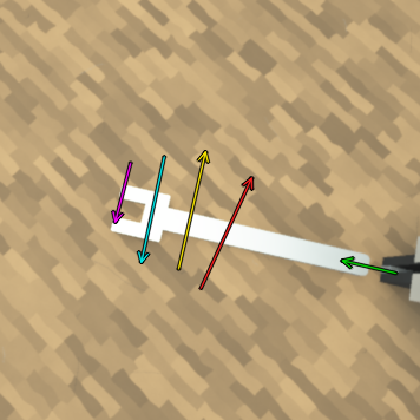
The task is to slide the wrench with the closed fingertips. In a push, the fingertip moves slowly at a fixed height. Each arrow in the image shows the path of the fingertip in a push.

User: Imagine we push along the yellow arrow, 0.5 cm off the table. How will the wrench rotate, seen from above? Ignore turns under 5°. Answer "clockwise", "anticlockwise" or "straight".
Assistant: clockwise
